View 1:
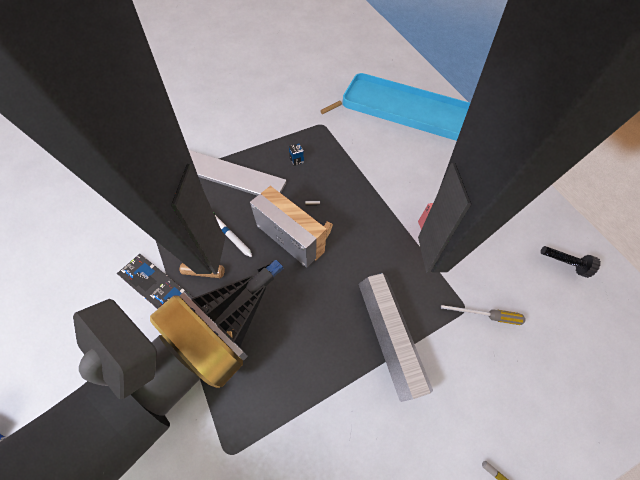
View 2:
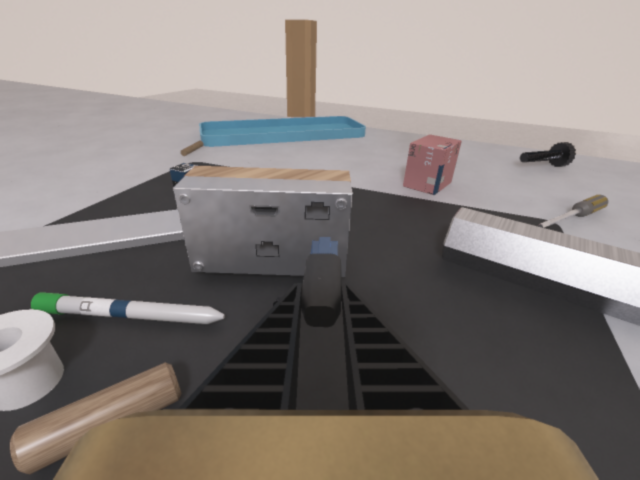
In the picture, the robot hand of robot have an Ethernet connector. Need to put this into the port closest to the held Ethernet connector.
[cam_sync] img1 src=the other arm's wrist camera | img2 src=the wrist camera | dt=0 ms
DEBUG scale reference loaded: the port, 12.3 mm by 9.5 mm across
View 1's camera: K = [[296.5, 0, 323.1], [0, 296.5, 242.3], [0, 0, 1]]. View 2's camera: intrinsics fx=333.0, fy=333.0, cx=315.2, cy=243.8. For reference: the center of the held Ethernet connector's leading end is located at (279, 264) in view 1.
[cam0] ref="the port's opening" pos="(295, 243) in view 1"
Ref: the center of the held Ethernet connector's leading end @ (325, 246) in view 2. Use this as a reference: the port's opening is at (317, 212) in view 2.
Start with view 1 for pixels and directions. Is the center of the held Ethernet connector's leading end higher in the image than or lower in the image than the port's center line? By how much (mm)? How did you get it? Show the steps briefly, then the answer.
Leading end at (279, 264), port at (295, 243)
Gap along the axis ≈ 29.7 mm
Pushed straight in, it lands at (297, 246)
Its miss has a component of 4.3 px down in the image
Scale that way ≈ 0.86 px/mm
Offset = 4.3 / 0.86 = 5.0 mm
Answer: lower, 5.0 mm
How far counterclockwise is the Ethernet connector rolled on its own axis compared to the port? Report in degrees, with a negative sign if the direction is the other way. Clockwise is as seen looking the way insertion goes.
2
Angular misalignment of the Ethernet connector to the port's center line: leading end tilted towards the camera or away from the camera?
towards
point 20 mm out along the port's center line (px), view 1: (282, 255)
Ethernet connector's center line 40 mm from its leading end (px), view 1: (252, 288)
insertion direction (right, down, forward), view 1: [0.66, -0.65, 0.38]
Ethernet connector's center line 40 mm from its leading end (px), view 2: (320, 308)
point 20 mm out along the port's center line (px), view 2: (316, 231)
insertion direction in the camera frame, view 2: [0.03, -0.53, 0.85]
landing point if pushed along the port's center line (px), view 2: (325, 217)
